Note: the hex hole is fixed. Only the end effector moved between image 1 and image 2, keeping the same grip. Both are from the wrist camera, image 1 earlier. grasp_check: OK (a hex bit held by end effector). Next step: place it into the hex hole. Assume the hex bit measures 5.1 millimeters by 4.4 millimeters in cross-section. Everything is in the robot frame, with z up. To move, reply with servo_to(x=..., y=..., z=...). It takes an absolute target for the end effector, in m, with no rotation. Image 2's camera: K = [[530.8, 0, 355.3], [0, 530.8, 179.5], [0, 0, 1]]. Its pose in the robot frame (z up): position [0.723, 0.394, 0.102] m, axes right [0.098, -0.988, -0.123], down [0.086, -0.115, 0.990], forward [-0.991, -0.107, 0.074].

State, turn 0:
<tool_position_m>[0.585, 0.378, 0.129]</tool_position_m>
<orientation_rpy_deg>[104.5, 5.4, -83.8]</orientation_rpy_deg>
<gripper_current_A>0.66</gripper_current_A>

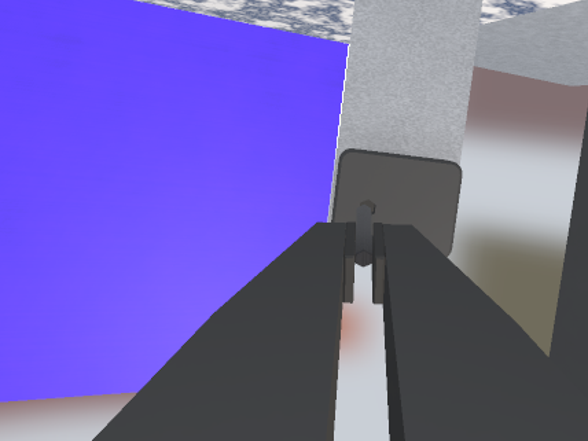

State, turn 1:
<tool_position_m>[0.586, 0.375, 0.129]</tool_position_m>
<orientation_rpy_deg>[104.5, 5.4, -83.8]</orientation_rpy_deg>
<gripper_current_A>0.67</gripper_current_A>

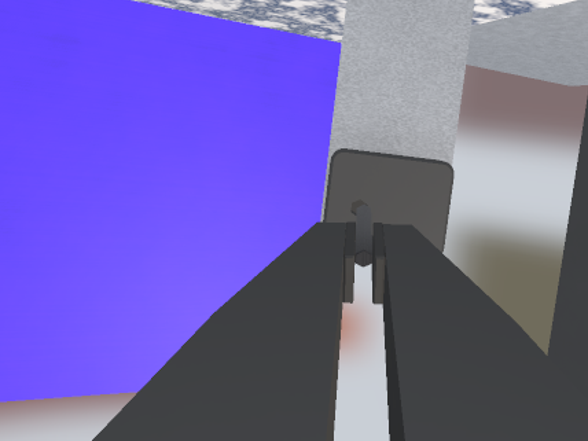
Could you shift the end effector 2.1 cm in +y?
servo_to(x=0.586, y=0.396, z=0.129)
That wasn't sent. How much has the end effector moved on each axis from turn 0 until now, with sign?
[0.001, -0.003, 0.000]
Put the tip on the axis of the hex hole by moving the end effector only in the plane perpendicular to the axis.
servo_to(x=0.586, y=0.376, z=0.129)
